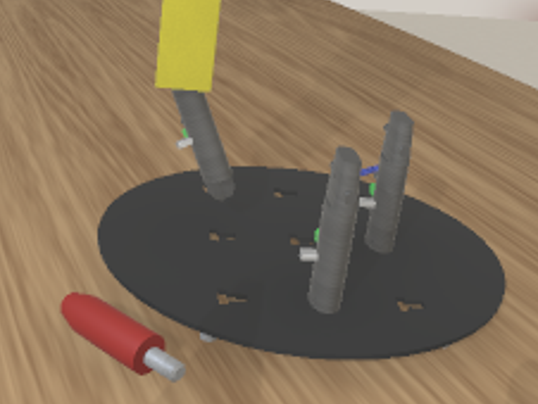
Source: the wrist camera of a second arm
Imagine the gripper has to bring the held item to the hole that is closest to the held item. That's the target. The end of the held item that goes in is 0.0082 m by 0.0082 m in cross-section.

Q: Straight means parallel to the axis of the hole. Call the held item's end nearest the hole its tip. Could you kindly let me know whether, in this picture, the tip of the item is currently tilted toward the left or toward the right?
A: The tip is tilted toward the right.
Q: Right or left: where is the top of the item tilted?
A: left
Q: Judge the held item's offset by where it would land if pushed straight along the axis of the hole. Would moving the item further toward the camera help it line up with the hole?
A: Yes
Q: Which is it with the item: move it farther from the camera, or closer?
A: Move it closer to the camera, 6 mm.
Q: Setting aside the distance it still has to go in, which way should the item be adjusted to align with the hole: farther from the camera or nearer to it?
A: Nearer
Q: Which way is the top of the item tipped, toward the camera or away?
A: away
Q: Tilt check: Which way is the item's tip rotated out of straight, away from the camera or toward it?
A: The tip is rotated 7° toward the camera.
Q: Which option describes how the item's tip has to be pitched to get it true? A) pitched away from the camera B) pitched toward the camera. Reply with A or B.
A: A
